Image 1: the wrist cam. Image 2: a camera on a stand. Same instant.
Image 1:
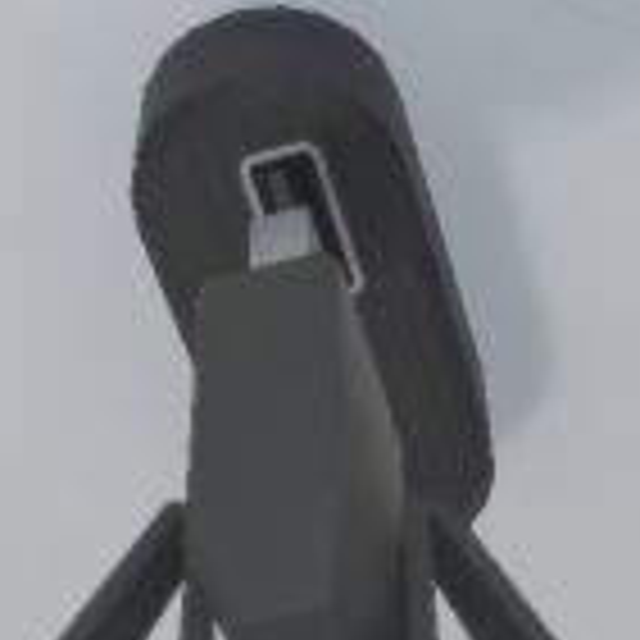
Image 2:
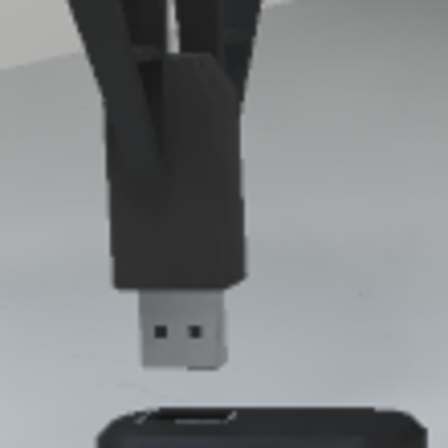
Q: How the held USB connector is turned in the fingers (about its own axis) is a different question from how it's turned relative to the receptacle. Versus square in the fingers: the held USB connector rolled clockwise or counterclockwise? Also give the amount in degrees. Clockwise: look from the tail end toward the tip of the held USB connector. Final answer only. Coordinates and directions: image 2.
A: Counterclockwise, 17°
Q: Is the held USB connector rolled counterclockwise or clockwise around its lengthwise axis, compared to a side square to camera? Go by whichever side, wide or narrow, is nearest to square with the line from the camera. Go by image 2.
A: Clockwise
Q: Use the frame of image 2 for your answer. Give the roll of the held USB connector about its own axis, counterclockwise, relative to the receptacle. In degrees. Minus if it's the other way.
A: 0
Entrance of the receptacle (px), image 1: (302, 226)
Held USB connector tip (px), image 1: (302, 279)
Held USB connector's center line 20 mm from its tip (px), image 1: (303, 433)
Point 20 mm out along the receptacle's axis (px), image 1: (302, 369)
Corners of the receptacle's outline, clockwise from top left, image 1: (246, 165), (310, 148), (356, 285), (295, 301)
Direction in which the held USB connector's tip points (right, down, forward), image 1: [-0.08, -0.63, 0.78]
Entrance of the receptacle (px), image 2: (186, 417)
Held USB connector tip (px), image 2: (184, 366)
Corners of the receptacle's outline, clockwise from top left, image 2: (140, 421), (152, 413), (233, 414), (222, 422)
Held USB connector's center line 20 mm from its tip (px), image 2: (177, 231)
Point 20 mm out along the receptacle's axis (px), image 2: (179, 282)
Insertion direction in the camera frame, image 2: [0.05, 1.00, 0.05]
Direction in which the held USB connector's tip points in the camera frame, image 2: [0.05, 1.00, 0.05]
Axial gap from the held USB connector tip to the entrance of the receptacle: 8 mm
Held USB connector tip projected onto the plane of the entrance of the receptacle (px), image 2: (187, 418)
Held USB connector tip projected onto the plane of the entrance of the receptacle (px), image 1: (301, 228)
